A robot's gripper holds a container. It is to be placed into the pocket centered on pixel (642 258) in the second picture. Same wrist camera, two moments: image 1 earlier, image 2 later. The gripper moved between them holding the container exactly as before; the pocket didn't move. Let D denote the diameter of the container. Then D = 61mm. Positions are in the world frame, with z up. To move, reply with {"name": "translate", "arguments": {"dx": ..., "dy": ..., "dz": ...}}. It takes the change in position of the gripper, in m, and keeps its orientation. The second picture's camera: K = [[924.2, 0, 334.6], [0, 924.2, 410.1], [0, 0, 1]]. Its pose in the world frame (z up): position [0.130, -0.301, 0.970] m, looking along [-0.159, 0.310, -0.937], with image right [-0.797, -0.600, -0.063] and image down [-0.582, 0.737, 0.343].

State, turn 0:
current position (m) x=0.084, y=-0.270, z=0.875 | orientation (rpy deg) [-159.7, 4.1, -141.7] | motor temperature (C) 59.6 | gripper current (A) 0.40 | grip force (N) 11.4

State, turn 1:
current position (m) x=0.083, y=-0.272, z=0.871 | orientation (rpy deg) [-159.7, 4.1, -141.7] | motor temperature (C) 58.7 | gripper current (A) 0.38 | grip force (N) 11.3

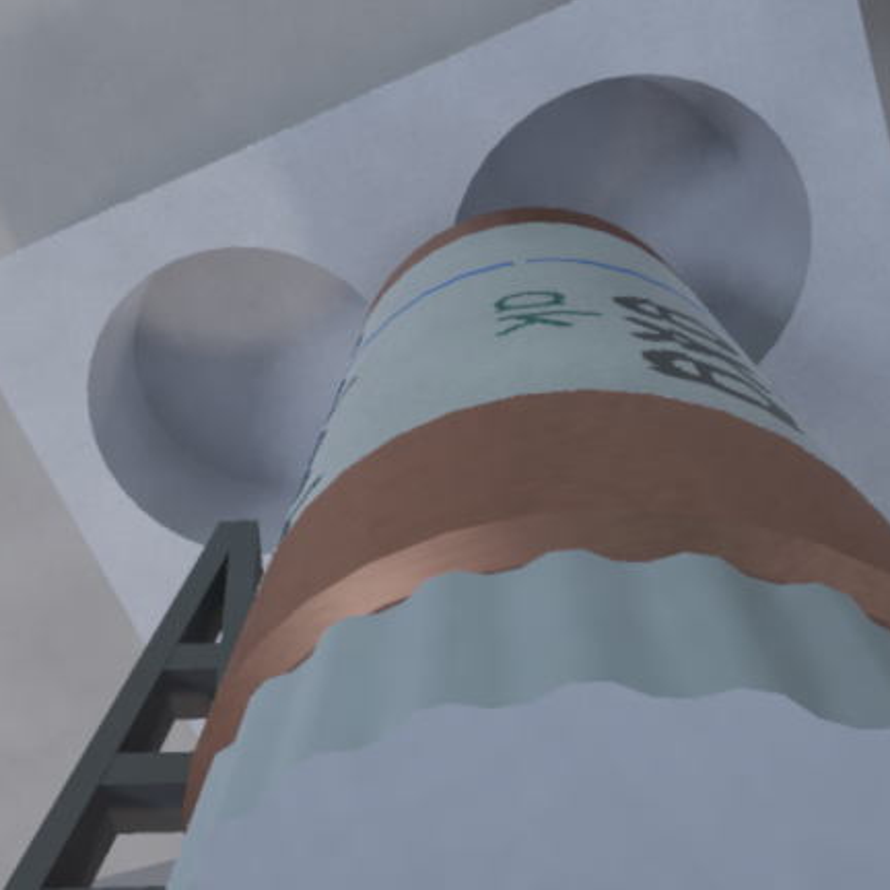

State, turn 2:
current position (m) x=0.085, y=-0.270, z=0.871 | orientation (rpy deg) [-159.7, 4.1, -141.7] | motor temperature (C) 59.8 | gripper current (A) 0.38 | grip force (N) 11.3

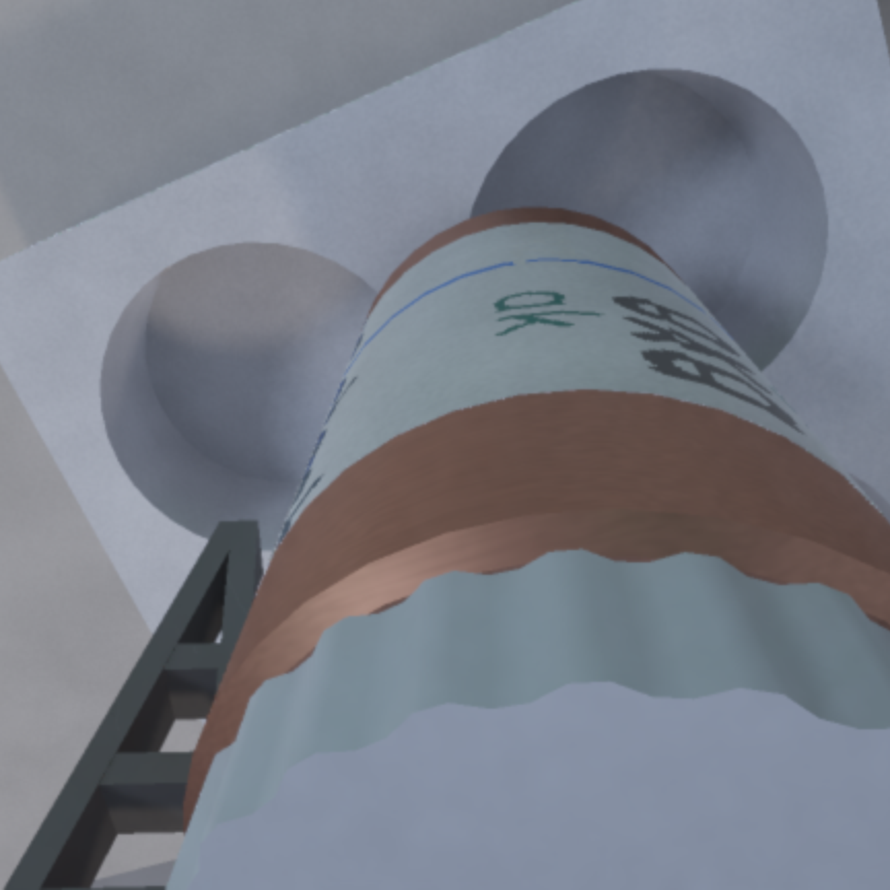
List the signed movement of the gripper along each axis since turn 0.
x=0.001, y=0.000, z=-0.004
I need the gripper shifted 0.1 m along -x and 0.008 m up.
{"name": "translate", "arguments": {"dx": -0.100, "dy": 0.000, "dz": 0.008}}
